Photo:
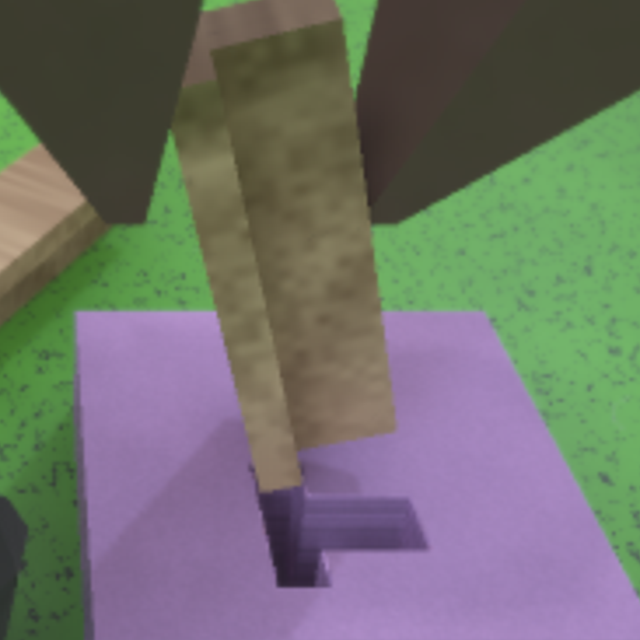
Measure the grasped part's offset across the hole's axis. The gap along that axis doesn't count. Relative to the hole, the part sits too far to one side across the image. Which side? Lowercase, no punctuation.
left
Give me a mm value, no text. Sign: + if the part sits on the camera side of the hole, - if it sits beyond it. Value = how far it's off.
-11
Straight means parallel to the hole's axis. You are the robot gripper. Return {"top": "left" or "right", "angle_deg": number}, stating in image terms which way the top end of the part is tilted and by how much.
{"top": "left", "angle_deg": 13}
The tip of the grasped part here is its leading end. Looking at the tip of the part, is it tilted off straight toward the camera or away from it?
Away
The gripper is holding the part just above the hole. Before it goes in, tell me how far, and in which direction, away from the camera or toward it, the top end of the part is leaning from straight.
10 degrees, toward the camera
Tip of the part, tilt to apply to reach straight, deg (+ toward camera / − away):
10°
